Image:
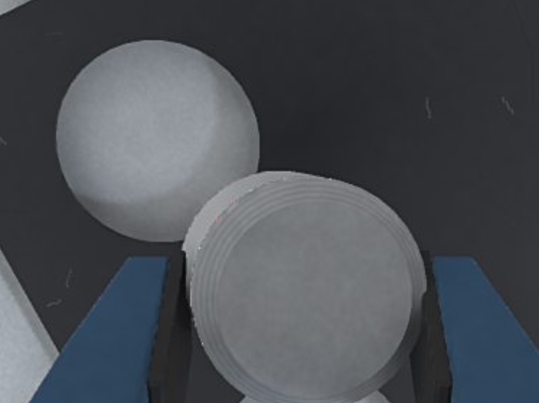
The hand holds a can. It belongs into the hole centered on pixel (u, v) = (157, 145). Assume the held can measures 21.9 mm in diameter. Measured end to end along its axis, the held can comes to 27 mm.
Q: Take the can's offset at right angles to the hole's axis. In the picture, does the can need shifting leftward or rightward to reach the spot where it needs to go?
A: It needs shifting leftward.
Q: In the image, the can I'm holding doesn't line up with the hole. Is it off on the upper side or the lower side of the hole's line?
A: lower
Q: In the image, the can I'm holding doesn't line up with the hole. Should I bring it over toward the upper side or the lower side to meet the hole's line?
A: upper
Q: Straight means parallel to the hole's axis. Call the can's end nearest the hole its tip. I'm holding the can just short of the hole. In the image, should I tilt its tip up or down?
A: Up
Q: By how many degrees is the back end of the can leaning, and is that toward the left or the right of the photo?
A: 9°, toward the right.
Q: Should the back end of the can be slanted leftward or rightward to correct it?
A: It should be slanted leftward.
